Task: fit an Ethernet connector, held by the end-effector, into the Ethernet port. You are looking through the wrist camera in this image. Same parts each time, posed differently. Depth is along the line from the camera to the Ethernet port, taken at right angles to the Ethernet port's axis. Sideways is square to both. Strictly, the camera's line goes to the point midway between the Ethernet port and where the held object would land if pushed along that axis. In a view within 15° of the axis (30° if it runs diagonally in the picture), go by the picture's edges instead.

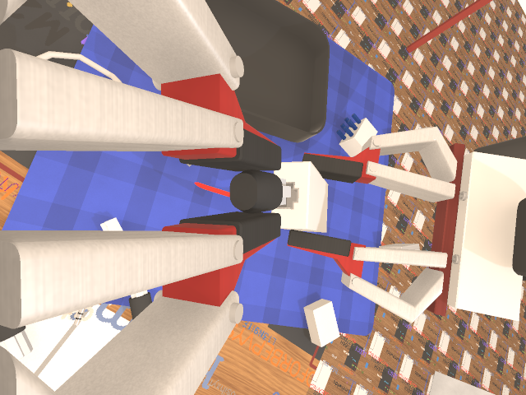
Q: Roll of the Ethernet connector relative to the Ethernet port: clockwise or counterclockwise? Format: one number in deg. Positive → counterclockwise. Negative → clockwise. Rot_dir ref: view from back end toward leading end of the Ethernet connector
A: 0
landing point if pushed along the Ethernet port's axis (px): [286, 195]

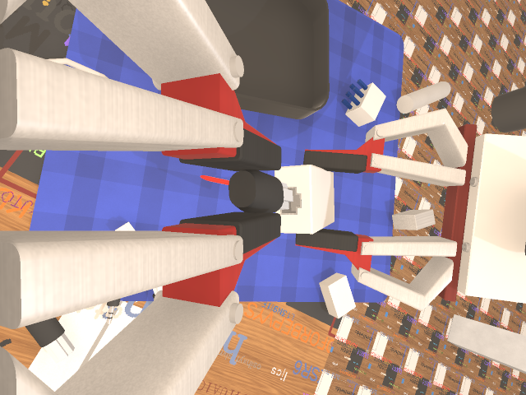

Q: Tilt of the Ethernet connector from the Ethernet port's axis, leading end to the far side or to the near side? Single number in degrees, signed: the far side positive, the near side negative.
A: 1

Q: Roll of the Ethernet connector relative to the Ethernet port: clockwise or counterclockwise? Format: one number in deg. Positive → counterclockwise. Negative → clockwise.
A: 4
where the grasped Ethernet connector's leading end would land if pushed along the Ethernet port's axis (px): [288, 196]

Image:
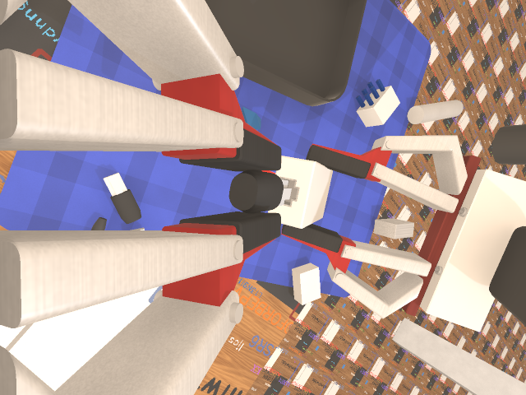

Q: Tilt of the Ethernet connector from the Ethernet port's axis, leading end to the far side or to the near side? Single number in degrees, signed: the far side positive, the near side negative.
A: 0

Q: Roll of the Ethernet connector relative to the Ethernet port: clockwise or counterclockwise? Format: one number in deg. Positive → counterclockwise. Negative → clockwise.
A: 0
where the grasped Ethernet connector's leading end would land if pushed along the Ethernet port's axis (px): [286, 191]

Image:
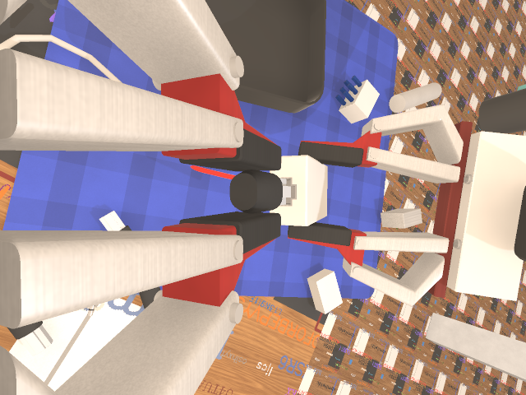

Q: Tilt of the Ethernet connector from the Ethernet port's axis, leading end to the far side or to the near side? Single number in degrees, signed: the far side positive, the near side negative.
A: 0

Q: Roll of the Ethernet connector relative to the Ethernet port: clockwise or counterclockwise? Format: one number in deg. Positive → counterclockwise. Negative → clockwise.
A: 0
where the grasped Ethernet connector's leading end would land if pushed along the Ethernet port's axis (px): [283, 191]

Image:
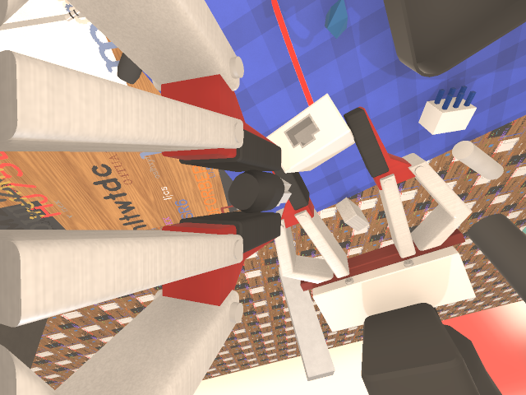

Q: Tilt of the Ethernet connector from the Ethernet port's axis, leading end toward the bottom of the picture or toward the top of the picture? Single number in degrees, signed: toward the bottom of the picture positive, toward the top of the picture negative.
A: 5

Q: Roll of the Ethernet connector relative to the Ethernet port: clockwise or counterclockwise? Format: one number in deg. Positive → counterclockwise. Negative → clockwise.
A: 28
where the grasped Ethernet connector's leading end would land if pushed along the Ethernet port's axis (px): [279, 191]

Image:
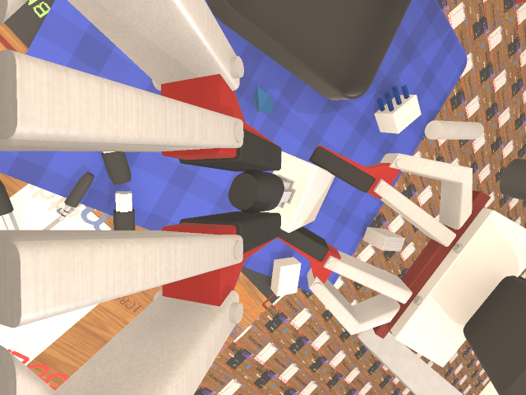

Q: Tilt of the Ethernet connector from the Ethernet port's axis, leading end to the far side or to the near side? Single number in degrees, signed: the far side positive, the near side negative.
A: 0

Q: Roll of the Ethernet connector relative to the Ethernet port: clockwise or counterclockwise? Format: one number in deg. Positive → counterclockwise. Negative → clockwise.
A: 0
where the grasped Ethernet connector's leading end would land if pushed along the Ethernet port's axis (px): [280, 191]

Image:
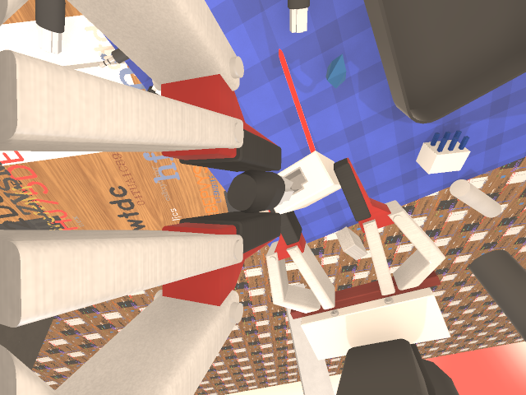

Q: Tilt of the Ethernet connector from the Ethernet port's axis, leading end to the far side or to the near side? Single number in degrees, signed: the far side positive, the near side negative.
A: -1

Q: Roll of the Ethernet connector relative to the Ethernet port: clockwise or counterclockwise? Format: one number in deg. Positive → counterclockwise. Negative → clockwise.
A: 33
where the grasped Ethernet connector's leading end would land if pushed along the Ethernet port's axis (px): [291, 189]

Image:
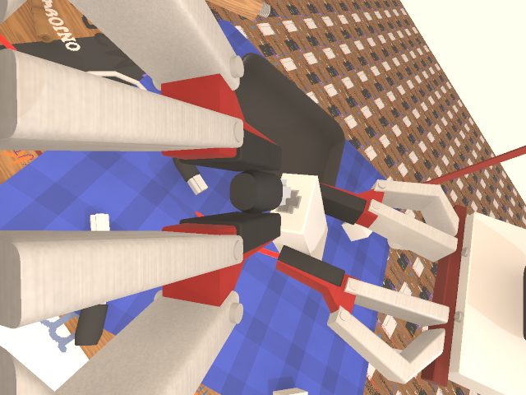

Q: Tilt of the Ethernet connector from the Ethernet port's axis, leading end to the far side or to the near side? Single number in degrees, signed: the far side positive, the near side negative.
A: 30

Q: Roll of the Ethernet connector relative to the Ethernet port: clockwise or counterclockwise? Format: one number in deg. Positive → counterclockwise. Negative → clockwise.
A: 3
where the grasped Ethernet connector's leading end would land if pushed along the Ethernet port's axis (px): [284, 204]
